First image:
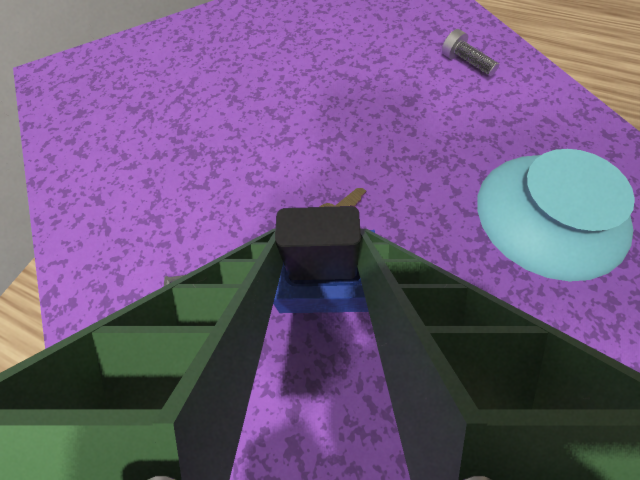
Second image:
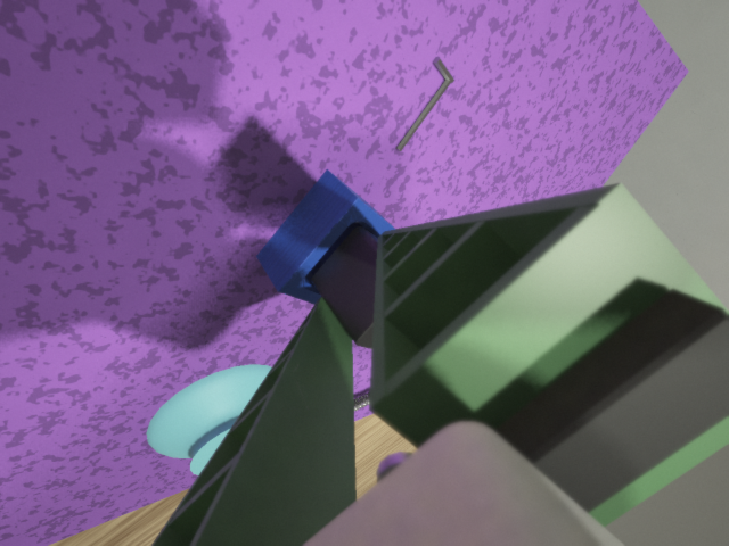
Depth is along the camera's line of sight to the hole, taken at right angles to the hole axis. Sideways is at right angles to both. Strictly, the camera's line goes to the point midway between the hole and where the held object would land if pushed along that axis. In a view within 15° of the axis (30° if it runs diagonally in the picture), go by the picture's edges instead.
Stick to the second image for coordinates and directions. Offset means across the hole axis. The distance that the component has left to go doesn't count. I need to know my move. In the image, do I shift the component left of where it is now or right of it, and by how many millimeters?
Left of it, 1 mm
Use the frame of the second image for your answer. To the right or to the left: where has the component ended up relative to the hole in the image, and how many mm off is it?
To the right, 1 mm
